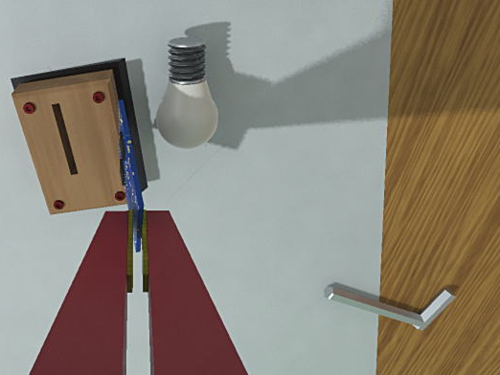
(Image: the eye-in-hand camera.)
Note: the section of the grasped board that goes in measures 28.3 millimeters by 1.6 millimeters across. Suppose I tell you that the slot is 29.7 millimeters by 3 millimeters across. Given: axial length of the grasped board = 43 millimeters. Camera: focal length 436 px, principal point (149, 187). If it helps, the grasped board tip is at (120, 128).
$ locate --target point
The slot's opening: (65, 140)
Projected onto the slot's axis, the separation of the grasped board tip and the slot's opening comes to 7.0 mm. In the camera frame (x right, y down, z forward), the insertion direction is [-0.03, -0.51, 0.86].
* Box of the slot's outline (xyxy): [51, 103, 78, 175]
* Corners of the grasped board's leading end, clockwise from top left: (118, 99), (123, 99), (122, 153), (118, 154)
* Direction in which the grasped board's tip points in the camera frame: [-0.17, -0.81, 0.56]
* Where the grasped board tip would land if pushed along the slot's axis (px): (121, 121)
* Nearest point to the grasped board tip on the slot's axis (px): (62, 148)

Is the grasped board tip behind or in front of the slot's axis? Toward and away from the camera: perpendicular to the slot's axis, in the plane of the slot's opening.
In front

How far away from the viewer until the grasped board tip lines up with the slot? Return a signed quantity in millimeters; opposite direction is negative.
12.8

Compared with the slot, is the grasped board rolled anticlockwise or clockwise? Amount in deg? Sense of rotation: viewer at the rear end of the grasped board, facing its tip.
9.1° clockwise

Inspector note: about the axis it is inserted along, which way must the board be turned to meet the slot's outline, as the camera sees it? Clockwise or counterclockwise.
counterclockwise

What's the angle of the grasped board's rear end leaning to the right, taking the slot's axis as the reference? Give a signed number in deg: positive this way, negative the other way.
14.4

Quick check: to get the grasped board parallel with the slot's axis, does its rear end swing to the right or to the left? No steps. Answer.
Left

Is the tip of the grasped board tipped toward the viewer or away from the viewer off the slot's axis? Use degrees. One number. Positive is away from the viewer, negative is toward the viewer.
-21.9

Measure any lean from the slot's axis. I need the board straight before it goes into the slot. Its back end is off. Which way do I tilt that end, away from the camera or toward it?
Toward the camera.
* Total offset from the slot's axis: 22.8 mm
